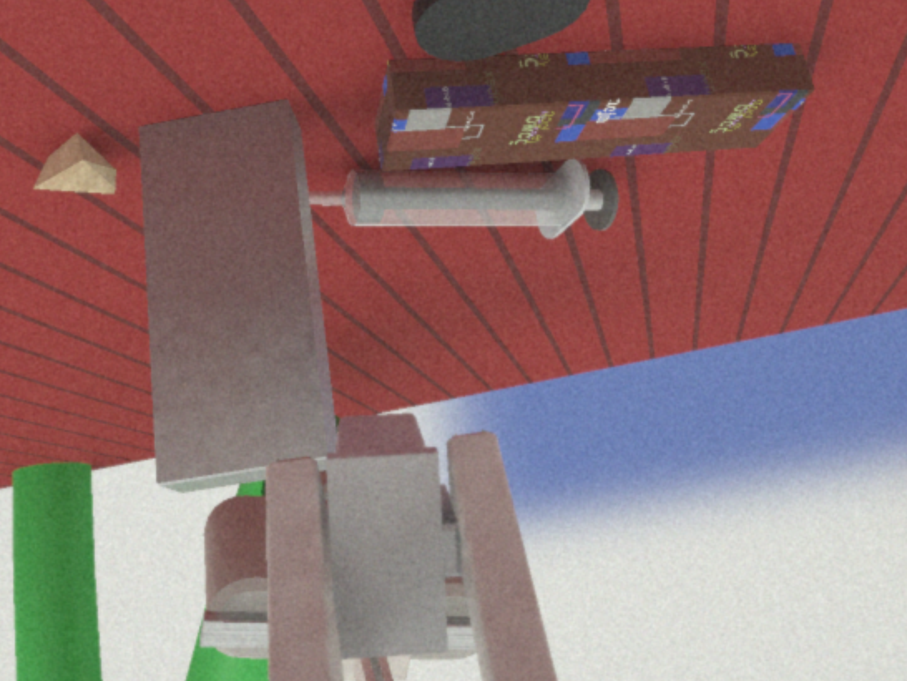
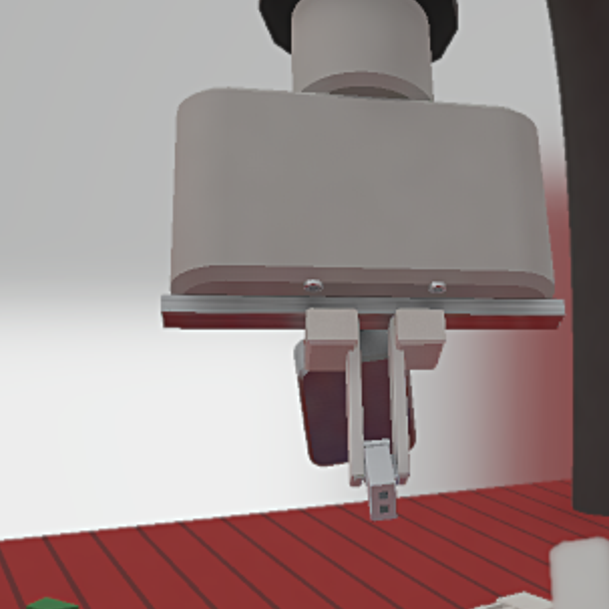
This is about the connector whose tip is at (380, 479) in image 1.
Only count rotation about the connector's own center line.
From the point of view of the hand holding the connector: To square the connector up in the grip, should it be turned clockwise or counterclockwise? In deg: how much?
counterclockwise, 5 deg
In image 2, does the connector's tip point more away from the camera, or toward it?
toward
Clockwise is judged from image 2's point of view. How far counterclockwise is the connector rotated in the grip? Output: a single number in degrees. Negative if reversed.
5
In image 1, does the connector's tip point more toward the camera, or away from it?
away
